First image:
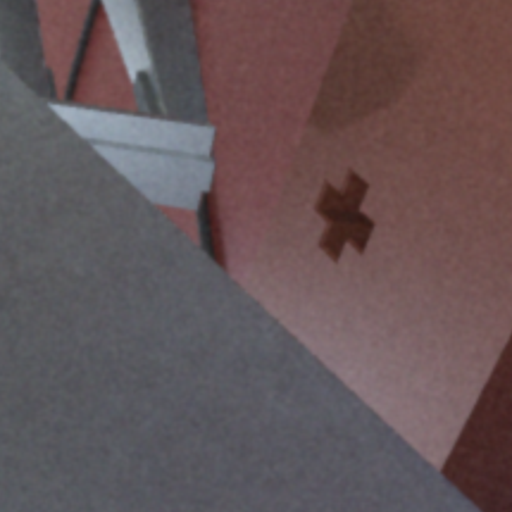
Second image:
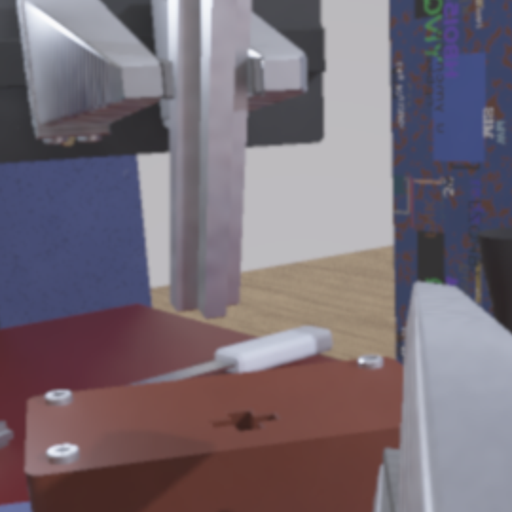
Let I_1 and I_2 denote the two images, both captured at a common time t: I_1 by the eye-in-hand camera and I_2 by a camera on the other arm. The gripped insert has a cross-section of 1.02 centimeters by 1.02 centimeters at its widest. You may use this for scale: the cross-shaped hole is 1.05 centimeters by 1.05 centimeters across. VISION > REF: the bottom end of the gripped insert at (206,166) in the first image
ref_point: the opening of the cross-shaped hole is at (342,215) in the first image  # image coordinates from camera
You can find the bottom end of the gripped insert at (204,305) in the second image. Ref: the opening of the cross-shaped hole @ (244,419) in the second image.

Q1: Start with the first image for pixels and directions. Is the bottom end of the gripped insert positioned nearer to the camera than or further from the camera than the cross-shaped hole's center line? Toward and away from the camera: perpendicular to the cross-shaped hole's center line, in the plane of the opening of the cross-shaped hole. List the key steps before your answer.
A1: The first image: tip at (206,166), cross-shaped hole at (342,215)
The second image: tip at (204,305), cross-shaped hole at (244,419)
Let g be the gap along the axis, d the offset away from the first image's camera, and s the offset downward in the first image
s ≈ -4.4 mm
In the first image it looks 14.6 mm out along the axis: 0.82 g + 0.57 d + 0.01 s = 14.6
In the second image it looks 18.0 mm out along the axis: 0.95 g - 0.26 d + 0.18 s = 18.0
Solving: g = 19.2 mm, d = -2.0 mm
=> Nearer

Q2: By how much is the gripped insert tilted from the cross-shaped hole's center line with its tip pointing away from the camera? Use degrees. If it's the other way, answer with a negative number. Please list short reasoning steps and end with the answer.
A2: If it were straight, the gripped insert would be seen about 62° from end-on
It's seen about 77° from end-on
Its tail end leans 77 - 62 = 15° further from the camera, so its tip points nearer to the camera
=> -15

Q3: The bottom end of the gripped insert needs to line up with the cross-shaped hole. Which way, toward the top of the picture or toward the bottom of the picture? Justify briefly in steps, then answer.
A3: Tip at (206,166), cross-shaped hole at (342,215)
Gap along the axis ≈ 19.2 mm
Pushed straight in, it lands at (357,180)
Its miss has a component of 36.1 px toward the top of the picture
Scale that way ≈ 8.2 px/mm
Offset = 36.1 / 8.2 = 4.4 mm
=> Down

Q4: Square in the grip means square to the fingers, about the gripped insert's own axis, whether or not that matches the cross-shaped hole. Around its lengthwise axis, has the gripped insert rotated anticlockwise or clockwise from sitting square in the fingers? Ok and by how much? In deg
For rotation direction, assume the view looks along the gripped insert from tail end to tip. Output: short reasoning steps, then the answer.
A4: Across its tip, its midline runs from (197,206) to (215,125)
Square in the fingers, that would run from (196,203) to (216,127)
So it's rolled about 9° anticlockwise
=> 9° anticlockwise

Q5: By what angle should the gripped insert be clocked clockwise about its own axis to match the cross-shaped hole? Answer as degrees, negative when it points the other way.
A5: 10

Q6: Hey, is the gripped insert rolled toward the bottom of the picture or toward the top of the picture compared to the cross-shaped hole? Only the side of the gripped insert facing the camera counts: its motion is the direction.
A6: Up
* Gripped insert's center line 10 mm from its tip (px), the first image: (120,153)
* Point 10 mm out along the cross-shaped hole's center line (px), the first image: (266,208)
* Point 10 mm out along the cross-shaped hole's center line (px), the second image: (240,359)
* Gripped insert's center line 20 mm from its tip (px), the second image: (207,178)
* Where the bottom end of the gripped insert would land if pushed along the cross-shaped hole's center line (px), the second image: (214,423)

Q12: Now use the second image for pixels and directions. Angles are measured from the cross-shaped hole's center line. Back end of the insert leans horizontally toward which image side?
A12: Right

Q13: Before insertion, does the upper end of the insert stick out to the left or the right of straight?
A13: right

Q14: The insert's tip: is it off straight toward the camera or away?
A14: Away, by 14°.

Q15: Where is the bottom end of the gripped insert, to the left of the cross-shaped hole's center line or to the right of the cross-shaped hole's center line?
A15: Left

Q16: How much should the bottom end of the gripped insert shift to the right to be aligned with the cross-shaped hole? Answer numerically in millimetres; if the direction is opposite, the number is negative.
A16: 4.9
